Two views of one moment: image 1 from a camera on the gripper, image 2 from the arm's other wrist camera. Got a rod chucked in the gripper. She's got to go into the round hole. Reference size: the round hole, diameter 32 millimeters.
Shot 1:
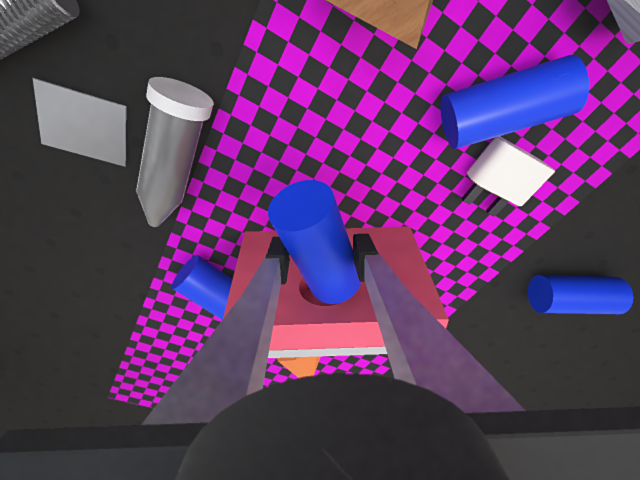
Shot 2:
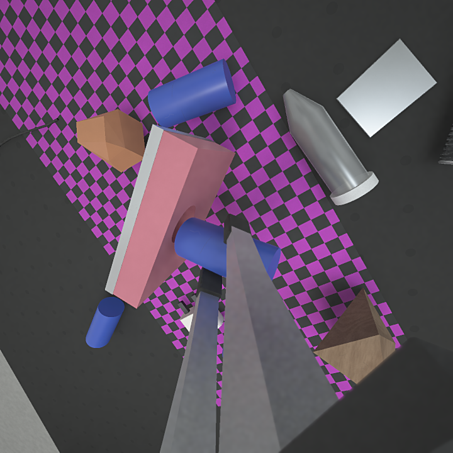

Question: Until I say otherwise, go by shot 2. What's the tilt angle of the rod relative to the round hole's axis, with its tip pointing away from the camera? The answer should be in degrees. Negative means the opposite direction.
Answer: 19.8

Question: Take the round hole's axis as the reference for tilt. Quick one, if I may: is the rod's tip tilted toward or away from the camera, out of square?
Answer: Away

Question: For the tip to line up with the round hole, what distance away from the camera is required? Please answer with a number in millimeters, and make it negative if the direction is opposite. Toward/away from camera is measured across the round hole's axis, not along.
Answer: 0

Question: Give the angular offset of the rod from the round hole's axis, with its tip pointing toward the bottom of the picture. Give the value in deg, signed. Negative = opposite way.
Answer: 6.6
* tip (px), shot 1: (335, 280)
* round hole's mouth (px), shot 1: (325, 286)
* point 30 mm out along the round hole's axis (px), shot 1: (324, 247)
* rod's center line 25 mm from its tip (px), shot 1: (324, 255)
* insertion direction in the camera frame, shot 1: [0.02, 0.80, 0.60]
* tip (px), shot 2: (188, 237)
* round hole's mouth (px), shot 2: (184, 224)
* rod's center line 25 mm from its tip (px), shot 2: (217, 248)
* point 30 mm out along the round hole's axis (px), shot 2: (218, 243)
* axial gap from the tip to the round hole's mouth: 8 mm
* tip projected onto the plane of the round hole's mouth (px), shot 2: (179, 231)
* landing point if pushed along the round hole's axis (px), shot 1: (335, 290)
